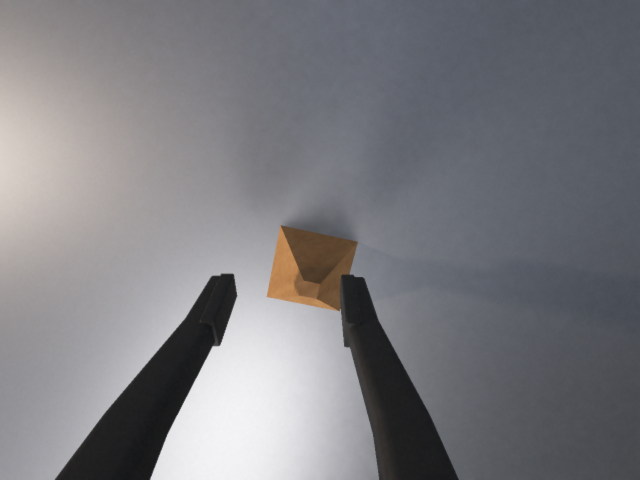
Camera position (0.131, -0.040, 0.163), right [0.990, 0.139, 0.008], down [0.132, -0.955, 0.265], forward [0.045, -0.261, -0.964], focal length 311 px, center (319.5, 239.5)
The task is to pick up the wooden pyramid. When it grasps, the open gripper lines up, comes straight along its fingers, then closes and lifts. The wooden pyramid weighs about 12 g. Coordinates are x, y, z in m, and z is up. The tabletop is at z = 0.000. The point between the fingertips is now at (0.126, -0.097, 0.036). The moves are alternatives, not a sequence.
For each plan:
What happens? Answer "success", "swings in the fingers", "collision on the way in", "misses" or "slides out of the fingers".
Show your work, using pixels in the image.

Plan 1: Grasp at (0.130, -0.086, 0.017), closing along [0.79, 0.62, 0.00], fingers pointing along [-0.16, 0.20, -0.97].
Open fingertips: (262, 271) and (342, 226)
Their height above the table: 0.017 m
Way in: clear.
The fingers overlap it by 0.005 m from their tips.
They meet a corner or a slope.
That's too steep for friction to hold.
Answer: slides out of the fingers

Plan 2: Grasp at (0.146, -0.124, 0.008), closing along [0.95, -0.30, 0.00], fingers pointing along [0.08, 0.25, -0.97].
Open fingertips: (284, 297) and (359, 329)
Their height above the table: 0.008 m
Way in: a finger hits the wooden pyramid at (284, 296).
Answer: collision on the way in
